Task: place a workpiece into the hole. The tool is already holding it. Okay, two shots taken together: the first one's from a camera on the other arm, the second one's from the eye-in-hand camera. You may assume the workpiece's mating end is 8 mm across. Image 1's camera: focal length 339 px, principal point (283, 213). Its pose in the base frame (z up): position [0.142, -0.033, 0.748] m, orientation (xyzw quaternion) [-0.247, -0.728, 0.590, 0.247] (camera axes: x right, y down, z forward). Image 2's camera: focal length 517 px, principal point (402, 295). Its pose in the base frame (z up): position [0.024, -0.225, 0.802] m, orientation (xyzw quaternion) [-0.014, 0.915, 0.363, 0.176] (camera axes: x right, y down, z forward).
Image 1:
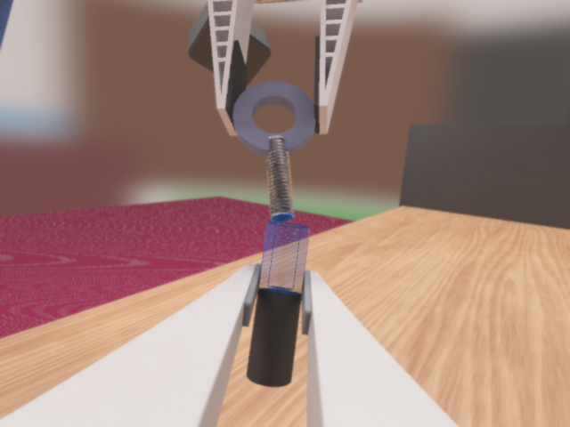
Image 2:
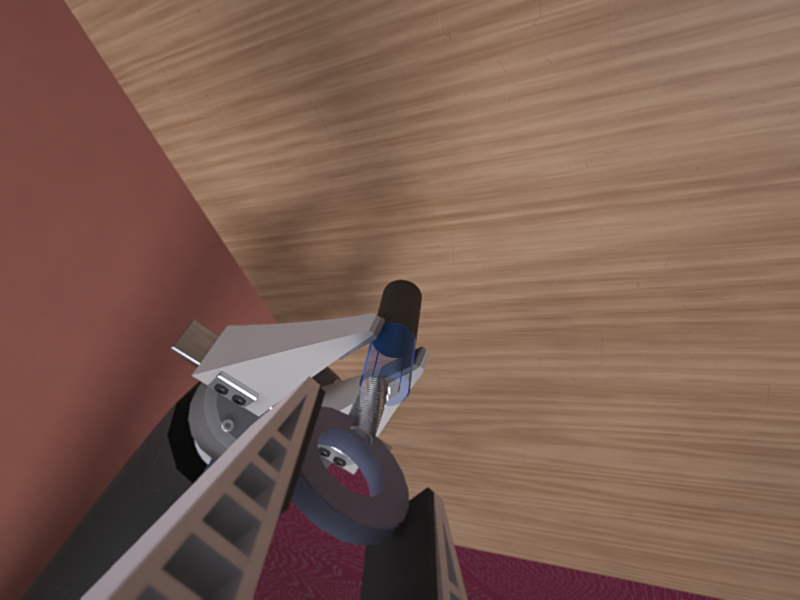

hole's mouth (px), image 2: (384, 387)
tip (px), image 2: (375, 389)
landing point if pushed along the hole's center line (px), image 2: (376, 384)
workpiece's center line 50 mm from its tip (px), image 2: (330, 505)
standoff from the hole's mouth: 2.0 mm
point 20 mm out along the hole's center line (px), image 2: (374, 442)
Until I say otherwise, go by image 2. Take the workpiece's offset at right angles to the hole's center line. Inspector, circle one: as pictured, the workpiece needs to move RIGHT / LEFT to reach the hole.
Right
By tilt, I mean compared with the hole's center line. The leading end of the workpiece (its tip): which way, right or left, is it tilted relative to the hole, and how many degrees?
Right, 4°
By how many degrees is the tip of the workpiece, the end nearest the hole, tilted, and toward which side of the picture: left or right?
4° to the right
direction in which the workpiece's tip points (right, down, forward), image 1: [0.07, 0.93, -0.35]
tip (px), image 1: (282, 217)
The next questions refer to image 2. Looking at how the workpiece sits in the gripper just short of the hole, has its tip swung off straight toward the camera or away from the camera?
Its tip has swung 17° away from the camera.
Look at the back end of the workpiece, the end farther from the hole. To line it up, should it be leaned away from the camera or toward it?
Away
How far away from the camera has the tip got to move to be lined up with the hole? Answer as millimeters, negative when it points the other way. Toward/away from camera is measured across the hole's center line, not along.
0.5
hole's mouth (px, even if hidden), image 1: (288, 225)
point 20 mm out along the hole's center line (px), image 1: (296, 165)
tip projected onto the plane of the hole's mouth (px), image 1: (281, 223)
